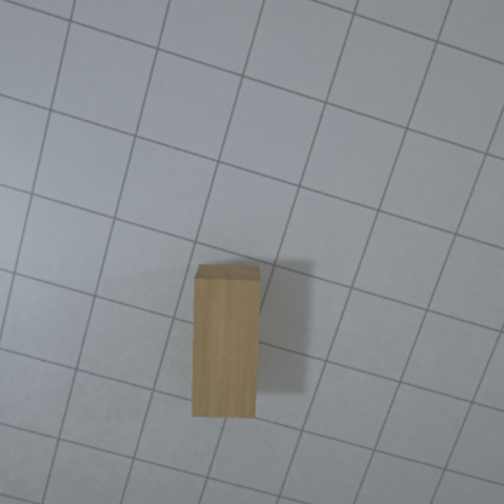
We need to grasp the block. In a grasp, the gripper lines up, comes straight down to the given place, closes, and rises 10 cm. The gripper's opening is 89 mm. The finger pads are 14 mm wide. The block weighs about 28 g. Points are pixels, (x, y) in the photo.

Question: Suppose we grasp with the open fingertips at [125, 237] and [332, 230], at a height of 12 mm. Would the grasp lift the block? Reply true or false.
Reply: false
